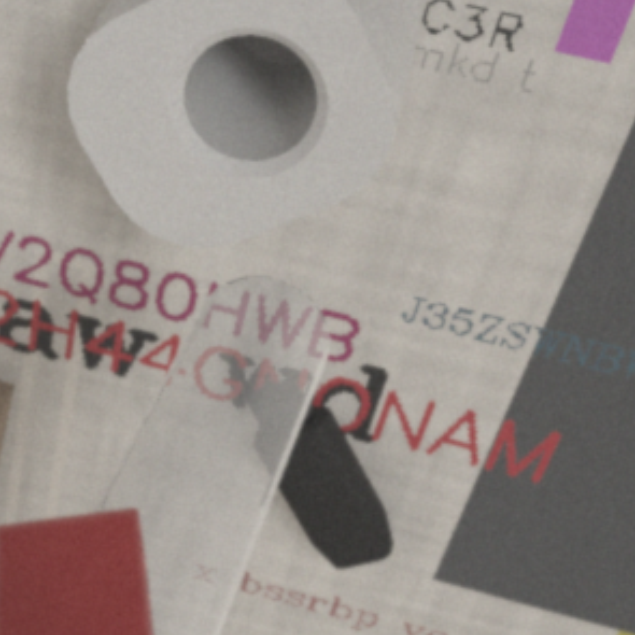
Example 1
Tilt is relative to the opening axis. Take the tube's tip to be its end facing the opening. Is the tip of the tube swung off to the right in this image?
Yes.

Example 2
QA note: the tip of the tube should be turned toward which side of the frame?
Left

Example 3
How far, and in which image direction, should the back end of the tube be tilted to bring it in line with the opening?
4.4° to the right

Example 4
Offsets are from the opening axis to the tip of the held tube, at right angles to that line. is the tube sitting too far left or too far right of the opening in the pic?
too far right

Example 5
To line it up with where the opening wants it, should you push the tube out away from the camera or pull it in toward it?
Pull in

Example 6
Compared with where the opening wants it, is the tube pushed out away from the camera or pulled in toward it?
Pushed out
